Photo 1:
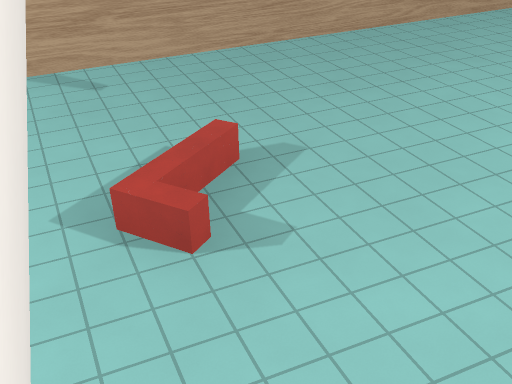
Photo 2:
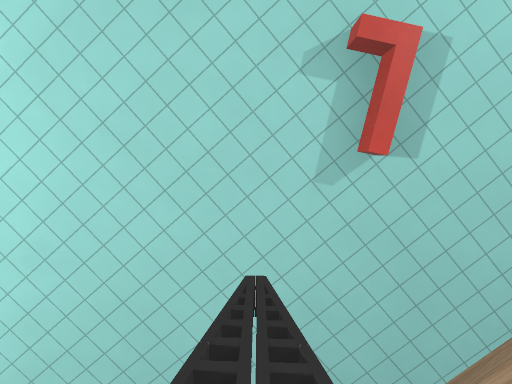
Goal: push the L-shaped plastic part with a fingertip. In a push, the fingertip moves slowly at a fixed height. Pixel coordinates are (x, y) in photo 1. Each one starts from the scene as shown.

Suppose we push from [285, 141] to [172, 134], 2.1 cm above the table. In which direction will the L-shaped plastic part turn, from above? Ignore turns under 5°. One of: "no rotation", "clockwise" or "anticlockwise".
anticlockwise

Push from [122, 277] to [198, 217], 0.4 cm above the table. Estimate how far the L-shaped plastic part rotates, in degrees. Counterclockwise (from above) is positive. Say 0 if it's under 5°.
18

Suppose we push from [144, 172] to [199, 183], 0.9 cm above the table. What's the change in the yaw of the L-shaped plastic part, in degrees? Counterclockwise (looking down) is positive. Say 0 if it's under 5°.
-19
